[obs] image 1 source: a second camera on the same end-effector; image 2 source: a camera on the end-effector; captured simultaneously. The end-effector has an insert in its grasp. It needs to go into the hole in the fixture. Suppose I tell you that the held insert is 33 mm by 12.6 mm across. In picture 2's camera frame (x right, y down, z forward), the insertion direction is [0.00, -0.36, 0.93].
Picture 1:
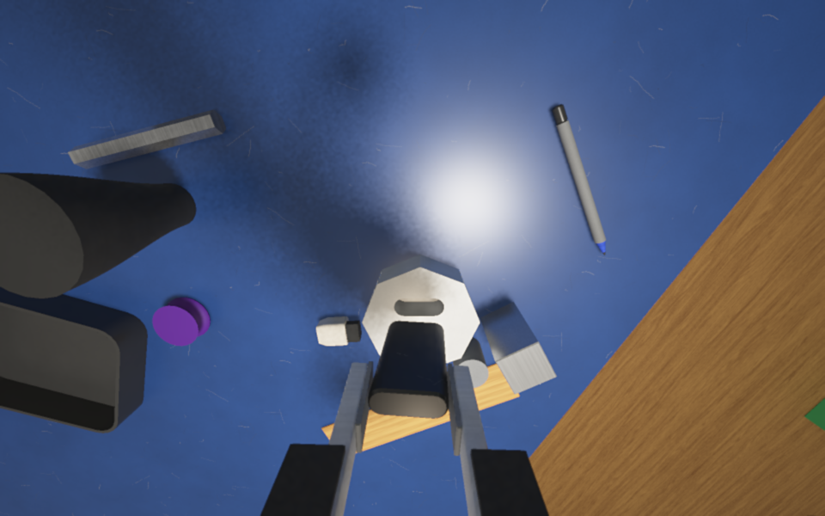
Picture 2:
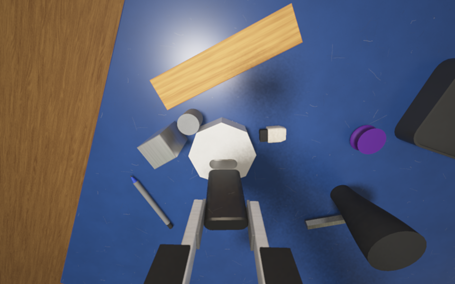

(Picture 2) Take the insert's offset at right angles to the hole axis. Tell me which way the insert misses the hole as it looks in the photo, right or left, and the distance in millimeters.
Right, 1.5 millimeters
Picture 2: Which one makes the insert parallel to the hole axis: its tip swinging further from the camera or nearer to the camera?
Further
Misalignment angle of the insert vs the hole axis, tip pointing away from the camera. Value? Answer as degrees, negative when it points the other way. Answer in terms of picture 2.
-4
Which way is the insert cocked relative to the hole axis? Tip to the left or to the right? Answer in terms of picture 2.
Left
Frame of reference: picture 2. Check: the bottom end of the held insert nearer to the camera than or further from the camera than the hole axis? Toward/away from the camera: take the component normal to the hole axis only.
Nearer
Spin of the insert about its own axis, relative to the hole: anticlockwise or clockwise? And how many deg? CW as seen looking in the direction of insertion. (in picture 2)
Clockwise, 2 degrees
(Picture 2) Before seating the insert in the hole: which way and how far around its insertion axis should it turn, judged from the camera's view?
counterclockwise 2°
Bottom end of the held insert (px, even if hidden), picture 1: [416, 330]
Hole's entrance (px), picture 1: [419, 307]
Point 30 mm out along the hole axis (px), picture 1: [418, 331]
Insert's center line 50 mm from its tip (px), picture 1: [410, 383]
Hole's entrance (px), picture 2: [223, 164]
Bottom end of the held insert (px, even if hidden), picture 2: [224, 173]
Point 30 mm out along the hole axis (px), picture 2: [222, 177]
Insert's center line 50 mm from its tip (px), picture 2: [225, 210]
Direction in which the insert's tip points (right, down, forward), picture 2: [-0.04, -0.42, 0.91]
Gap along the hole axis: 25.3 mm
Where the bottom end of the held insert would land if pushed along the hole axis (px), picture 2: [224, 162]
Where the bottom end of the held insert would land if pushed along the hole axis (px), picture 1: [416, 310]
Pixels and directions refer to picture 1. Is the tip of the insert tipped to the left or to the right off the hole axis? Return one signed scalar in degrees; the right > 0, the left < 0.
2
